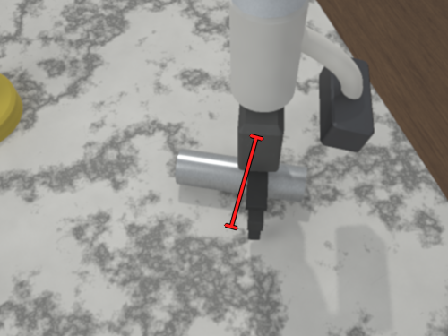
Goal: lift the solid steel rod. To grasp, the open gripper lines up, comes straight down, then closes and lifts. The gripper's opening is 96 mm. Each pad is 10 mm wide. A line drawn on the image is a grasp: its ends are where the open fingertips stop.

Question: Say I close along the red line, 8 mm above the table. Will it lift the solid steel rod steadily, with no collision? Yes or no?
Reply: Yes
